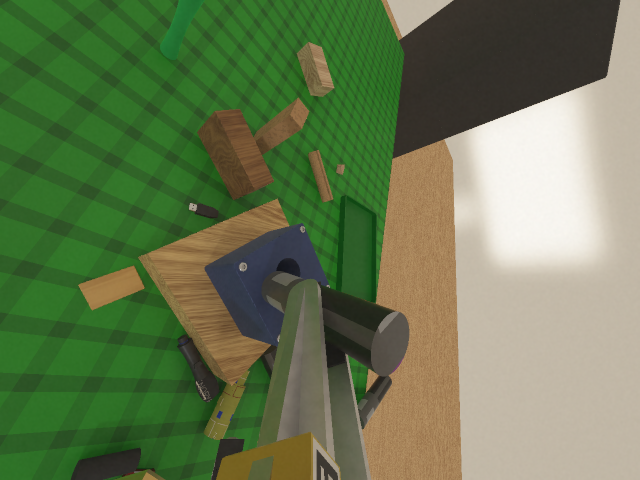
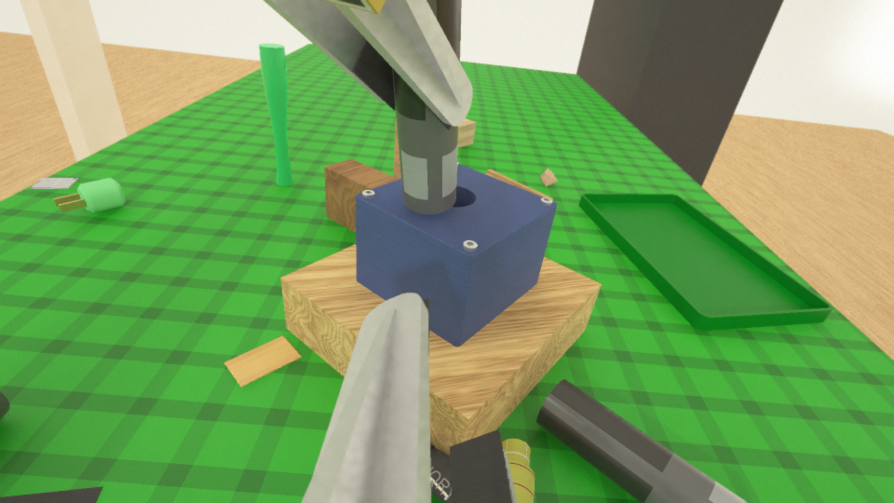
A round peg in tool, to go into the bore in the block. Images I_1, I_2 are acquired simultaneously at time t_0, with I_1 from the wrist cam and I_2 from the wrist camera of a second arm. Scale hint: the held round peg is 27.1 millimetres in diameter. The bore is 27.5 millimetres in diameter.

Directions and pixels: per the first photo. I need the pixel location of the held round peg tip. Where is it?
(277, 287)
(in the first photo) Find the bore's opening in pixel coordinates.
(288, 273)
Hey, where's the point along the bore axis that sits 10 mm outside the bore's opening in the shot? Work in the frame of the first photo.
(296, 273)
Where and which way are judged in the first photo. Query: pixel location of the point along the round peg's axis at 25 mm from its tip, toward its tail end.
(293, 295)
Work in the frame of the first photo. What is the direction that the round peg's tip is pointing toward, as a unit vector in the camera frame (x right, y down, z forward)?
[-0.61, -0.05, 0.79]
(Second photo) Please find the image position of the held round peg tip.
(429, 197)
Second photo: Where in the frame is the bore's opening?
(451, 195)
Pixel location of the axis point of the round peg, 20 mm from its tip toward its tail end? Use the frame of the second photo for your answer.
(428, 164)
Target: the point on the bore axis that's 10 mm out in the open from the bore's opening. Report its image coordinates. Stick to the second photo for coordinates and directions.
(453, 178)
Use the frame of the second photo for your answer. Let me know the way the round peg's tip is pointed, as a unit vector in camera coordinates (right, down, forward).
[-0.01, 0.70, 0.72]
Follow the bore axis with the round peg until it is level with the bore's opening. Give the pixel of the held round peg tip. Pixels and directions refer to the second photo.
(428, 206)
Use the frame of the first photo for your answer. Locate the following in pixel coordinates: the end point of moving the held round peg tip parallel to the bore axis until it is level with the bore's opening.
(273, 287)
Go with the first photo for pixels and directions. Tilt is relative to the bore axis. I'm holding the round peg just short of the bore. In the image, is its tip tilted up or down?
Up
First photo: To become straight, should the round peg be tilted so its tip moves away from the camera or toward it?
It should be tilted so its tip moves toward the camera.
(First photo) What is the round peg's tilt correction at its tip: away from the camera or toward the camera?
The tip needs 9° toward the camera.
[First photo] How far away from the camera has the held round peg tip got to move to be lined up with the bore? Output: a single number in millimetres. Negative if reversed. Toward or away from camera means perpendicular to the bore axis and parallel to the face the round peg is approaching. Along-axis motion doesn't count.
16.1
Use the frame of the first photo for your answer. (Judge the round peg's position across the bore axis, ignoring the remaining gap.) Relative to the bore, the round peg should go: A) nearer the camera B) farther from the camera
B
